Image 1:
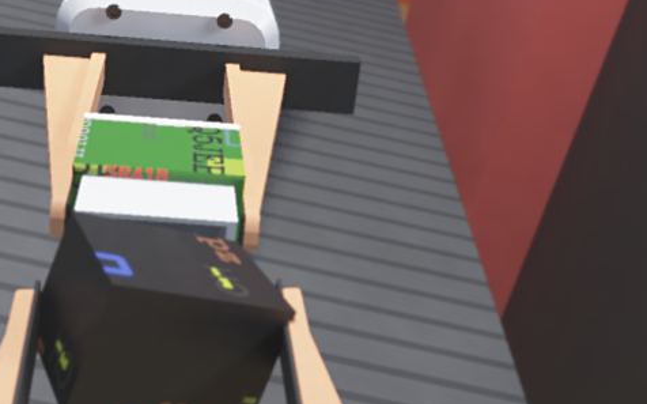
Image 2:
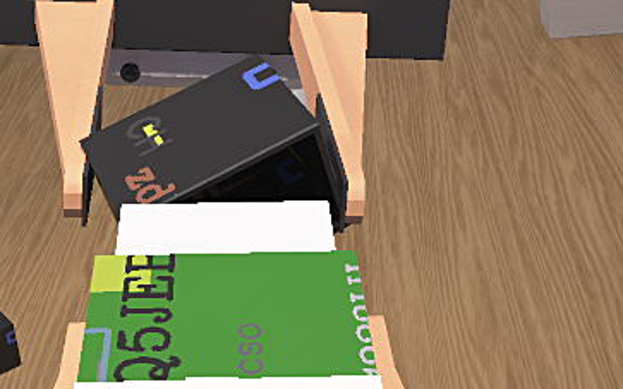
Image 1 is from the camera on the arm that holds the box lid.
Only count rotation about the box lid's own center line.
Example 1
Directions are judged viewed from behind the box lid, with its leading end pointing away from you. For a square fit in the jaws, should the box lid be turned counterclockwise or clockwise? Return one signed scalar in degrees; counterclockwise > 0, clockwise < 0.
21
